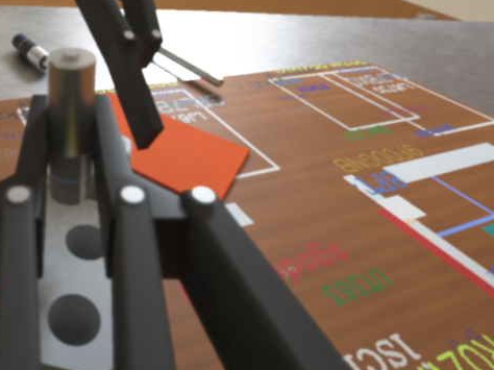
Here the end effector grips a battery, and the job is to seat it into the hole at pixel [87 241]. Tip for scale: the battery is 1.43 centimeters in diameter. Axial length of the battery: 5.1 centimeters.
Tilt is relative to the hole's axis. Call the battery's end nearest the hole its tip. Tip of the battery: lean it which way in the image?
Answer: Left

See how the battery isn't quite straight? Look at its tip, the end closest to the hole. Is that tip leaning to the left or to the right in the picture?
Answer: Right

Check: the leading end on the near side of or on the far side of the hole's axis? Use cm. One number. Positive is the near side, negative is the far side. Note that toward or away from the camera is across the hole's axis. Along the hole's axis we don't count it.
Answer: -0.70

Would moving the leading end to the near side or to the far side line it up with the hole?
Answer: near side

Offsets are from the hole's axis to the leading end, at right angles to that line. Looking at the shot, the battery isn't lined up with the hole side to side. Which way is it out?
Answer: Left

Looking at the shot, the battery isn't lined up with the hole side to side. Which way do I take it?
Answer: Right

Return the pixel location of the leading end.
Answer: (69, 191)

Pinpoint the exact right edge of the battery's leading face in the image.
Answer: (90, 193)

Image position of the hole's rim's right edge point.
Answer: (109, 245)

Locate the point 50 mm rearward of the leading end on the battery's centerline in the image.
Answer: (71, 56)

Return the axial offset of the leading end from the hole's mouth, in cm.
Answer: 1.44 cm

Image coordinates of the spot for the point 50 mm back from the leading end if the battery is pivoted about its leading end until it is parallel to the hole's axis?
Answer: (85, 56)

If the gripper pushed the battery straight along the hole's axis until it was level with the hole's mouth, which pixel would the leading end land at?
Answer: (66, 222)

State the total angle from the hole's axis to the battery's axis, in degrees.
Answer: 4 degrees
